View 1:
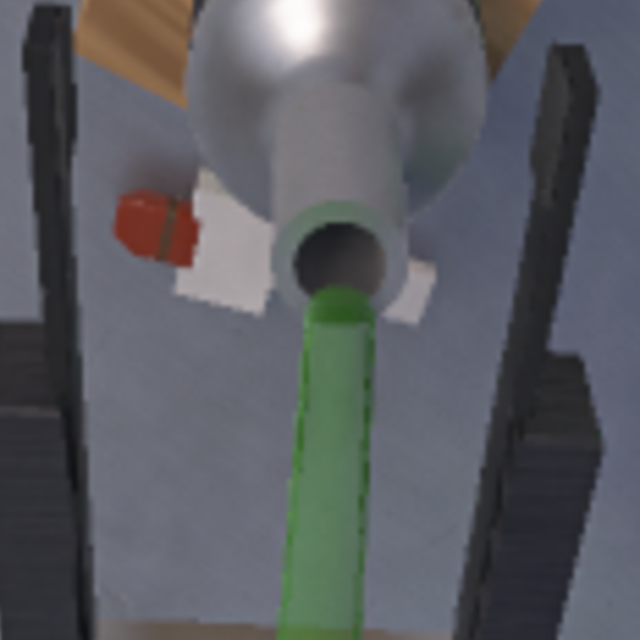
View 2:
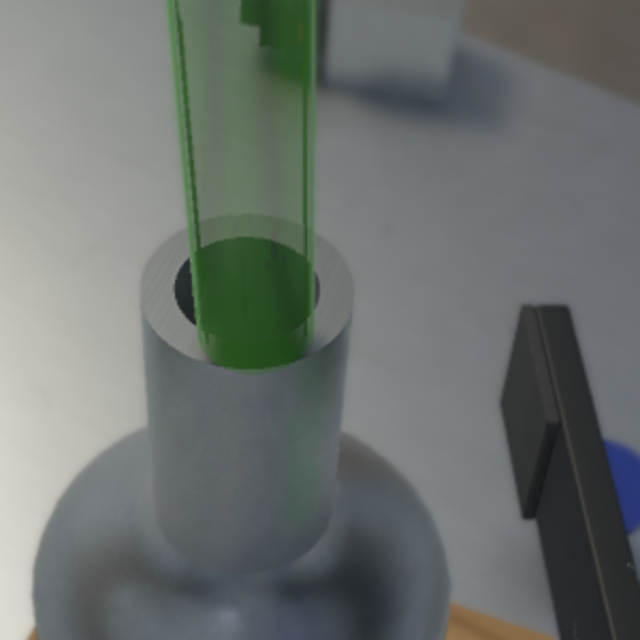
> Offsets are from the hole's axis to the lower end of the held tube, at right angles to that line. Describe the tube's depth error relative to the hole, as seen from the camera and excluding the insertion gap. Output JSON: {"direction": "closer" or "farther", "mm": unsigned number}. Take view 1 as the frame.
{"direction": "farther", "mm": 6.6}

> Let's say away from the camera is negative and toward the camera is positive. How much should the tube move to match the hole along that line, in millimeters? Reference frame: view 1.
+6.6 mm

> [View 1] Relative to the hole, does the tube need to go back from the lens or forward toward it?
Forward toward the lens, 6.6 mm.

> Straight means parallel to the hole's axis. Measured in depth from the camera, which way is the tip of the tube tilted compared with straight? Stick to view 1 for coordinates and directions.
Toward the camera

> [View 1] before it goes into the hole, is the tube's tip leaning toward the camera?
yes

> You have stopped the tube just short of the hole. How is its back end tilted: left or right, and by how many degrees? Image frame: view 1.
Left, 3°
